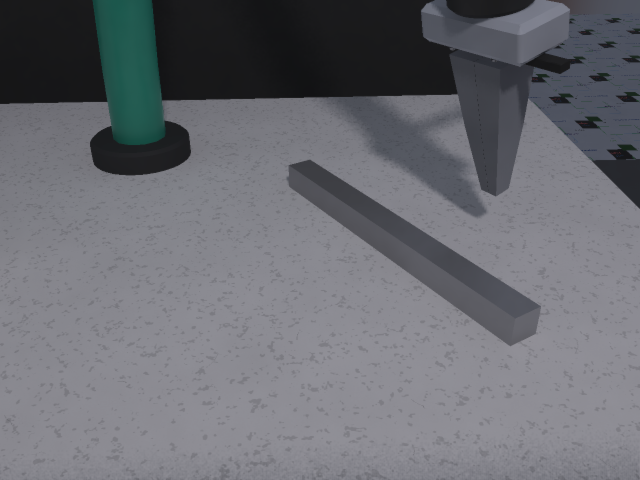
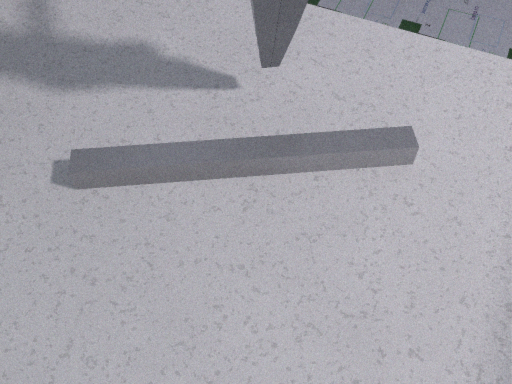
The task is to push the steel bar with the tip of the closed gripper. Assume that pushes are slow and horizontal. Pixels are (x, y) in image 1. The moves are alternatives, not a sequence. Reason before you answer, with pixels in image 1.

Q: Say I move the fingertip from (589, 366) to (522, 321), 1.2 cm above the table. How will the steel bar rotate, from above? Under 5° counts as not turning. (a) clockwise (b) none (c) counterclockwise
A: Center of mass: (390, 234)
The line of the push goes through the center of mass.
That leaves almost no lever to turn it.
Answer: b

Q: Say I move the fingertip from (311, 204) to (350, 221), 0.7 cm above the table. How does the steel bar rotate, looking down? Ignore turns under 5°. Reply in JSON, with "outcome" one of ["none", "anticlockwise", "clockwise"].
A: Center of mass: (390, 234)
The line of the push goes through the center of mass.
That leaves almost no lever to turn it.
Answer: {"outcome": "none"}

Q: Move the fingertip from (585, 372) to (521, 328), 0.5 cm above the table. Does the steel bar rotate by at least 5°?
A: Center of mass: (390, 234)
Looking along the push, its line passes 0.2 cm right of the center of mass.
That leaves almost no lever to turn it.
Answer: No.

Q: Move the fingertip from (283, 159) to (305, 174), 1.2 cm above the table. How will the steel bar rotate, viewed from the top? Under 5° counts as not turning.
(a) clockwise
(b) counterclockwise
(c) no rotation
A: Center of mass: (390, 234)
The line of the push goes through the center of mass.
That leaves almost no lever to turn it.
Answer: c

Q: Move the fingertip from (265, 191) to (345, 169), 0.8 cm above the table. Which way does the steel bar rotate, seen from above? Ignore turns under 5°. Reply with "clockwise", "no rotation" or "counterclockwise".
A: Center of mass: (390, 234)
Looking along the push, its line passes 11.4 cm left of the center of mass.
Pushing on the left turns it clockwise.
Answer: clockwise

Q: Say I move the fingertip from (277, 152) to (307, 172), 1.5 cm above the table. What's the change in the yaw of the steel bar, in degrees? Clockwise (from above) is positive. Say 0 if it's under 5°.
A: Center of mass: (390, 234)
Looking along the push, its line passes 0.1 cm left of the center of mass.
That leaves almost no lever to turn it.
Answer: 0
